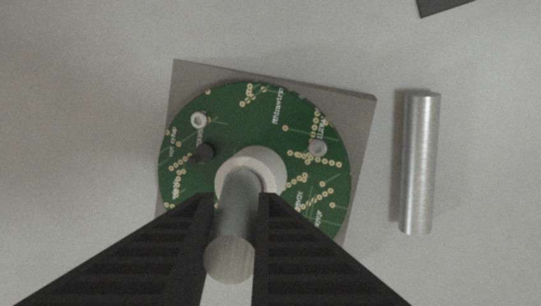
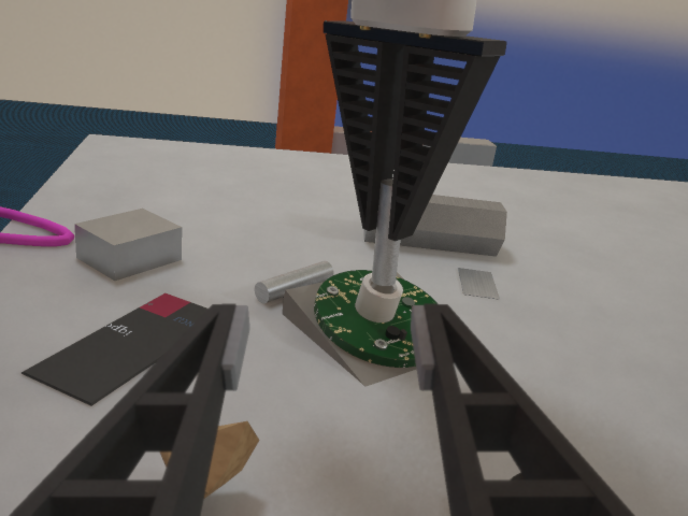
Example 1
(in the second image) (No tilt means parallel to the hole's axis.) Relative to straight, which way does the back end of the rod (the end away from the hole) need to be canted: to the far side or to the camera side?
Camera side

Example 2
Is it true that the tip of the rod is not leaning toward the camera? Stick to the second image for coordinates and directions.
No

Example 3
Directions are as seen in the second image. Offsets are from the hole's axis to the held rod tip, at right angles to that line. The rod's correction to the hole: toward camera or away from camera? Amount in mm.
Away from camera, 1 mm.

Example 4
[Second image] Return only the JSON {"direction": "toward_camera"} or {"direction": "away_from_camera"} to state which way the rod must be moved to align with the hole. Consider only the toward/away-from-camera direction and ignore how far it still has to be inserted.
{"direction": "away_from_camera"}

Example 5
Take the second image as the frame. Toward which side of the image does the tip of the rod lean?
Right

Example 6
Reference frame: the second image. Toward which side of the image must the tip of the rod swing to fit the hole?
Left
